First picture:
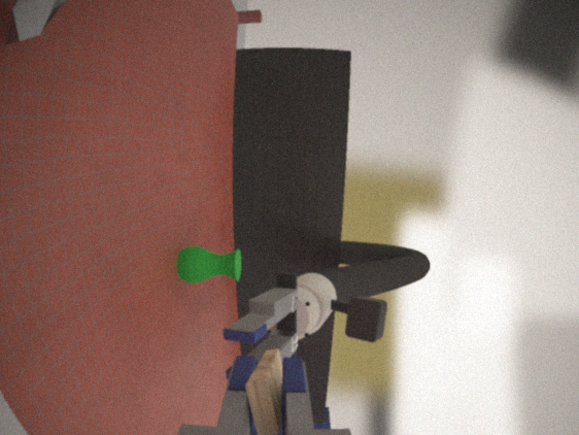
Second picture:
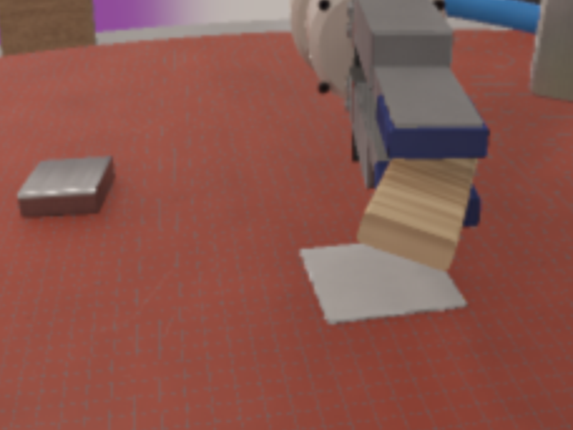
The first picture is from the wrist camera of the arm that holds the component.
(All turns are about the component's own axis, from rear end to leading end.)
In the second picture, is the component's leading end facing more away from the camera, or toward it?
toward
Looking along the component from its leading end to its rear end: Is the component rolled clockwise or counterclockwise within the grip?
clockwise
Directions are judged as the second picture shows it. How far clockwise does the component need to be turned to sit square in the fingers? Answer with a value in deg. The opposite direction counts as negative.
-13
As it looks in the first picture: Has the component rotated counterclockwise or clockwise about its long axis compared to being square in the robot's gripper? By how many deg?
13° counterclockwise
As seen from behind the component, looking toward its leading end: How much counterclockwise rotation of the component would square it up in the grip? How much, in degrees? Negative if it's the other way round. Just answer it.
-13
